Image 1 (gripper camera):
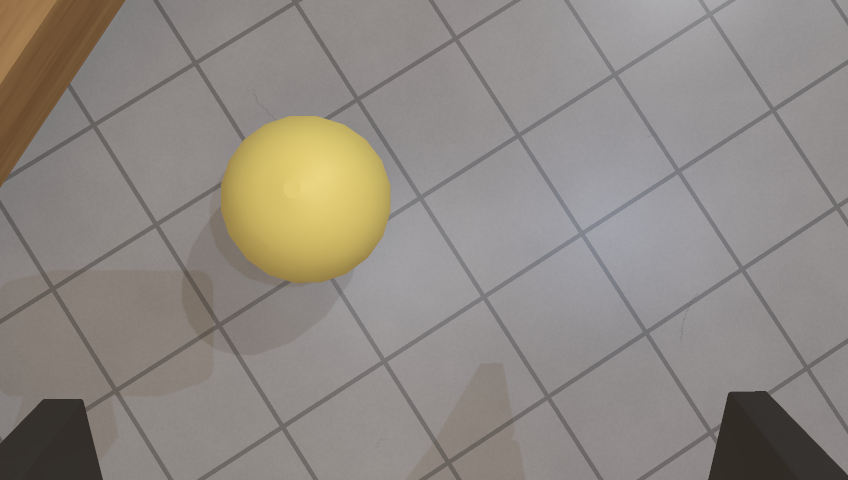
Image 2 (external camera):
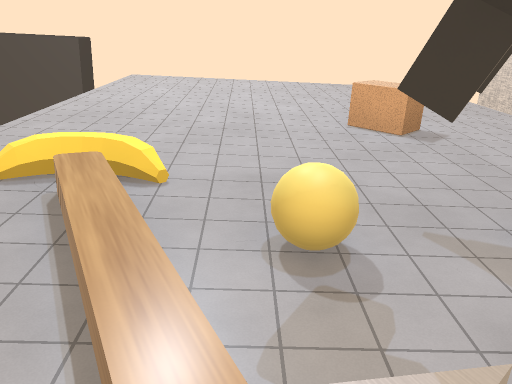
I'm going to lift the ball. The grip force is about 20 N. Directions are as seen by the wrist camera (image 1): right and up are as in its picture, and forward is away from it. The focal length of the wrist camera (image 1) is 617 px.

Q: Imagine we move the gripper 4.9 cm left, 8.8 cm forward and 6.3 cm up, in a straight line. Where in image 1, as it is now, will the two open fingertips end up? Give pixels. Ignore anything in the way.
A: (89, 148) and (423, 147)

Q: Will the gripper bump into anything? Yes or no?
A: Yes
